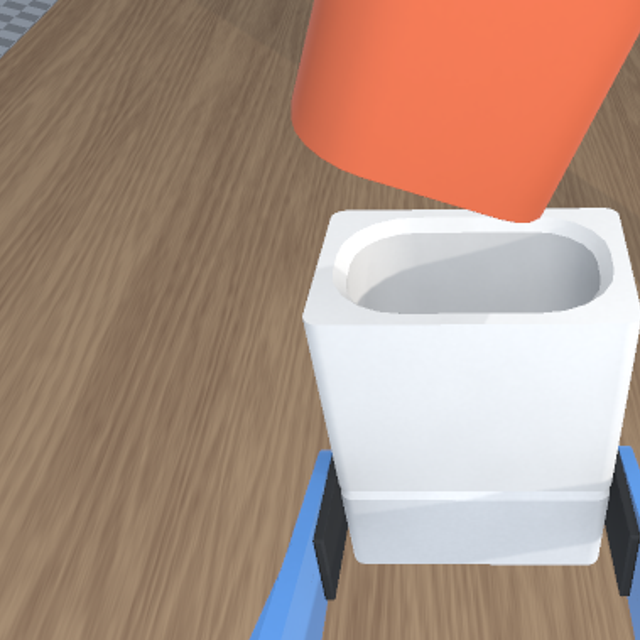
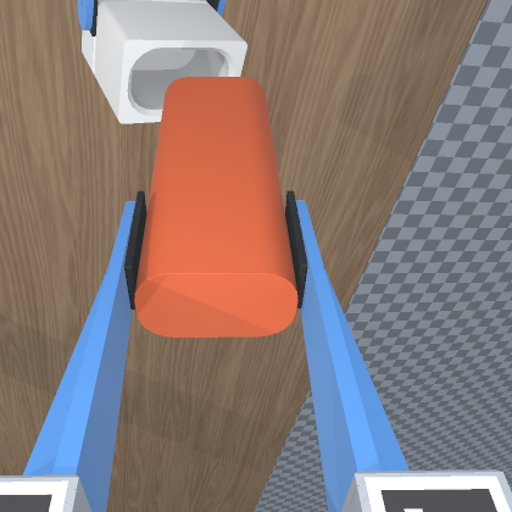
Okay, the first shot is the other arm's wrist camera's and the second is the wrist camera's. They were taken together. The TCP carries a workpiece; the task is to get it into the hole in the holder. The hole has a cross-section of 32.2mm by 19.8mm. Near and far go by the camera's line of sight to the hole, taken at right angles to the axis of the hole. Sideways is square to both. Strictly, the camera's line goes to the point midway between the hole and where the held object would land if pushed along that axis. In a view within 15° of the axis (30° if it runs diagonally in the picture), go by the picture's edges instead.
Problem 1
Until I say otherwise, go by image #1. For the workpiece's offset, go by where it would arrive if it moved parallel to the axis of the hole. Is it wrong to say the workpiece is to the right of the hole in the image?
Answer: Yes
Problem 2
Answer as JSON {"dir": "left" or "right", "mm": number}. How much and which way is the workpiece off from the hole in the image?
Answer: {"dir": "left", "mm": 5.3}
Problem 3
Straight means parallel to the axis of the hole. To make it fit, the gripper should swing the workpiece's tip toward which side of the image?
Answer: Right
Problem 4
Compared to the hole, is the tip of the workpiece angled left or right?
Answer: Left.
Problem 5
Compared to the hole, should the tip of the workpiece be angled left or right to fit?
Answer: Right.
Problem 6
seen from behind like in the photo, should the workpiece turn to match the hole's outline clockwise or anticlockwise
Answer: clockwise
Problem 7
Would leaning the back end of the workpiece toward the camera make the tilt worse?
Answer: Yes
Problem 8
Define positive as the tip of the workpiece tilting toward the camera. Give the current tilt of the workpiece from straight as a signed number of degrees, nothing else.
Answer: -3.2
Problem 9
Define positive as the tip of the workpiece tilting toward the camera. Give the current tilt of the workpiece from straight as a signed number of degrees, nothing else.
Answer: -3.2
